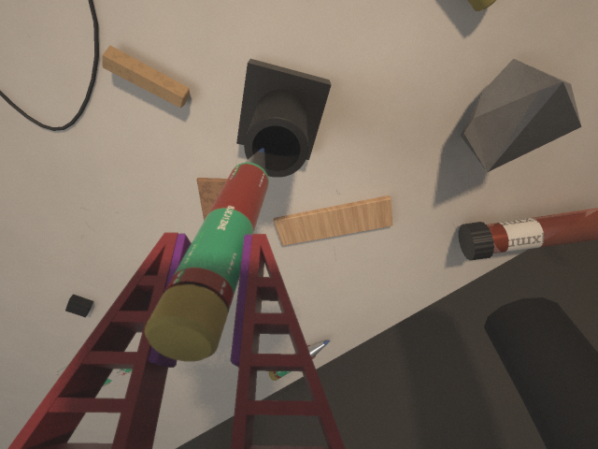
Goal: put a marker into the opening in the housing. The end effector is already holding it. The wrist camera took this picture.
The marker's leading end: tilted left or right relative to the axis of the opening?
Right
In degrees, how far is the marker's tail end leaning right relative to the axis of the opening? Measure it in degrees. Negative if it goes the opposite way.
-4
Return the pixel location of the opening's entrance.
(276, 149)
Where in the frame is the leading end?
(262, 149)
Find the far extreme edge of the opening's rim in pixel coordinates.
(271, 170)
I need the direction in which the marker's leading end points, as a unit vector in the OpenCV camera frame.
[0.08, -0.57, 0.81]
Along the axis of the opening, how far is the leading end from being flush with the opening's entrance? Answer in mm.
1.1 mm
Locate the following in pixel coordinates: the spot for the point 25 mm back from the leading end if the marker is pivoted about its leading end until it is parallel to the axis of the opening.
(256, 177)
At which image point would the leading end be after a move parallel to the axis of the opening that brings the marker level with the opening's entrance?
(263, 148)
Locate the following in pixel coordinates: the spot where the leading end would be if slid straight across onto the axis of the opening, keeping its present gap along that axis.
(276, 150)
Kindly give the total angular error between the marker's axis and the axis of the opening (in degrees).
4
